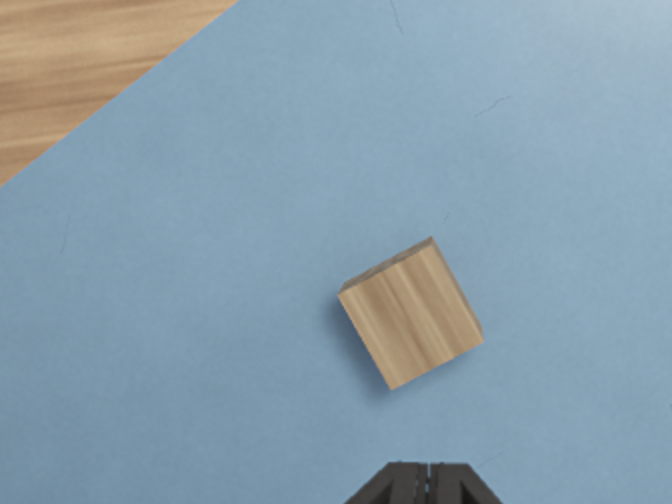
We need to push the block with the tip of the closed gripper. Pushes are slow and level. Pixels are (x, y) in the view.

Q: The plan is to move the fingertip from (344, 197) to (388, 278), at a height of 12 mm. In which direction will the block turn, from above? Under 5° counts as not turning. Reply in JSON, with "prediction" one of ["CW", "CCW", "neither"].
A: {"prediction": "neither"}
